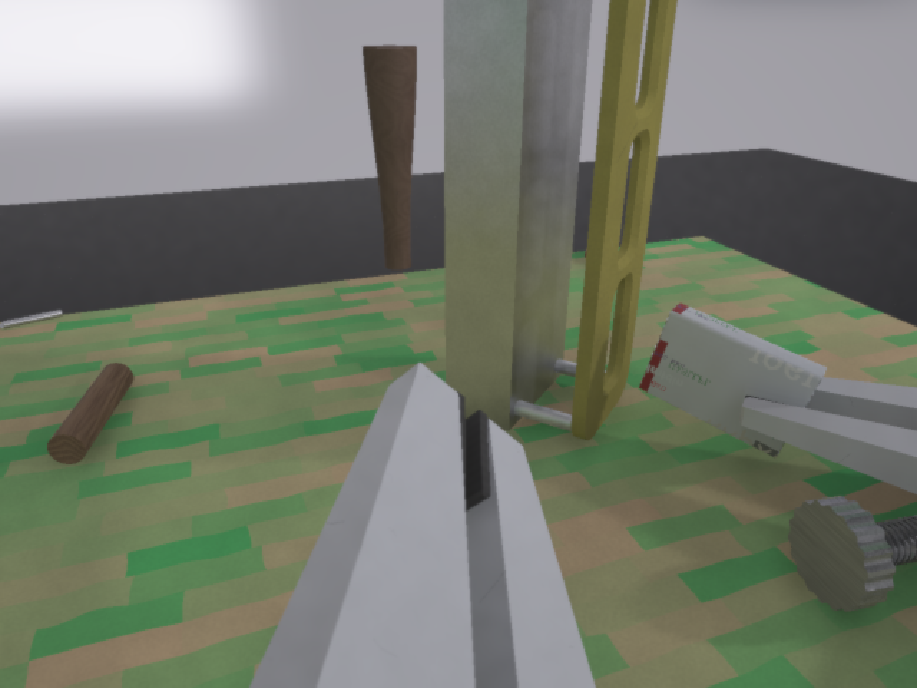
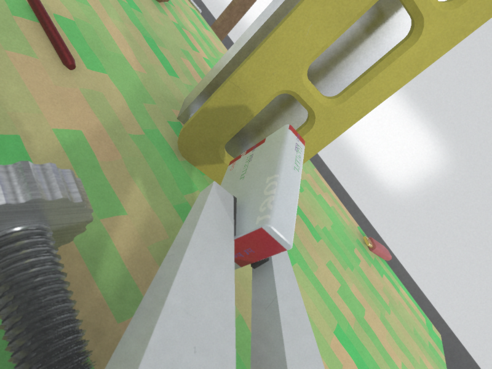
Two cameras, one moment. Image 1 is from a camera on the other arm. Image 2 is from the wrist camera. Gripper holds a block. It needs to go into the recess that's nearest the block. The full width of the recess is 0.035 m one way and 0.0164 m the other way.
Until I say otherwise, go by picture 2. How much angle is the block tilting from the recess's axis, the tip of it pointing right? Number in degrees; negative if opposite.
13
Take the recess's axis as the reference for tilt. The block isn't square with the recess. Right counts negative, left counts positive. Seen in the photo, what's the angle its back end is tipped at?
13°
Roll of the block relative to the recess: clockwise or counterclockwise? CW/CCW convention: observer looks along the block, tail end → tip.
Clockwise
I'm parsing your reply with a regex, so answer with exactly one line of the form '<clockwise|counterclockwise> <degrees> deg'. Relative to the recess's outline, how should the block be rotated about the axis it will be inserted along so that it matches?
counterclockwise 3 deg
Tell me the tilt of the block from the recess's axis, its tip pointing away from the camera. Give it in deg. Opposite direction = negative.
-3
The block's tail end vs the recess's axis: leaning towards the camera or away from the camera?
Away
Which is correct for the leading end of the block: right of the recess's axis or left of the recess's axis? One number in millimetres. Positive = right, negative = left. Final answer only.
-0.7
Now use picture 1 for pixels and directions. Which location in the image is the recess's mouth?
[618, 335]
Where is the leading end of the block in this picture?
[658, 346]
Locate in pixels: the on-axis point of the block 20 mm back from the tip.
[721, 376]
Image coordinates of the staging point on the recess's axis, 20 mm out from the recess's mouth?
[682, 349]
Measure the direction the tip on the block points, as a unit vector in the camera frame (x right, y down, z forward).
[-0.80, -0.44, 0.41]
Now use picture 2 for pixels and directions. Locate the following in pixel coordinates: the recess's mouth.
[265, 136]
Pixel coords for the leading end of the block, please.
[265, 153]
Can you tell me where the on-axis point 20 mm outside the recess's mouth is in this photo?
[268, 165]
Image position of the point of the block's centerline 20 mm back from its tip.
[254, 191]
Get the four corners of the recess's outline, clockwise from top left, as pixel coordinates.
[219, 152], [285, 89], [315, 120], [248, 175]
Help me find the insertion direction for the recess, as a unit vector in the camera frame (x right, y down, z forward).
[0.00, -0.59, 0.81]
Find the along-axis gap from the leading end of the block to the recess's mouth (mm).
13.1
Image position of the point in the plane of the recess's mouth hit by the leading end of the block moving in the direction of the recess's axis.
[263, 135]
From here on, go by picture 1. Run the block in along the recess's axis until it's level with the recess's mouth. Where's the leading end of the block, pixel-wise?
[617, 336]
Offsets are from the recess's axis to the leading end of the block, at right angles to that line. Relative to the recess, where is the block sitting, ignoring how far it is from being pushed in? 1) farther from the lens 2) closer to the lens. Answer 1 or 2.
2
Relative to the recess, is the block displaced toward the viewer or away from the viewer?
Toward the viewer
